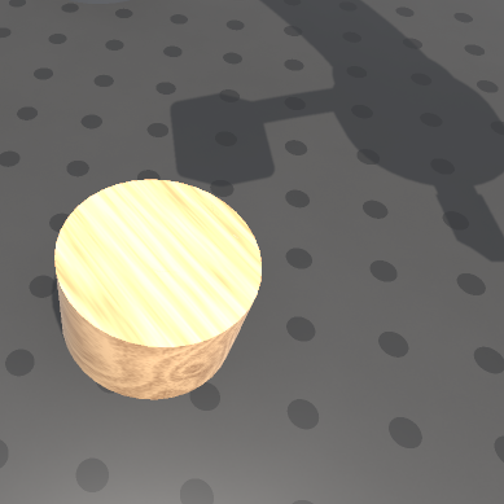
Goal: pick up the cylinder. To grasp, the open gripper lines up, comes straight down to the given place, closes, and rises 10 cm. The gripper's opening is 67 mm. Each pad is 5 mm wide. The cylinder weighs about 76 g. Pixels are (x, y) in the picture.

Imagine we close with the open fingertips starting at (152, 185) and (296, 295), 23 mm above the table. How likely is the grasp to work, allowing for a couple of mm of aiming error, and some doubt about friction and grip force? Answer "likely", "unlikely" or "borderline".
unlikely
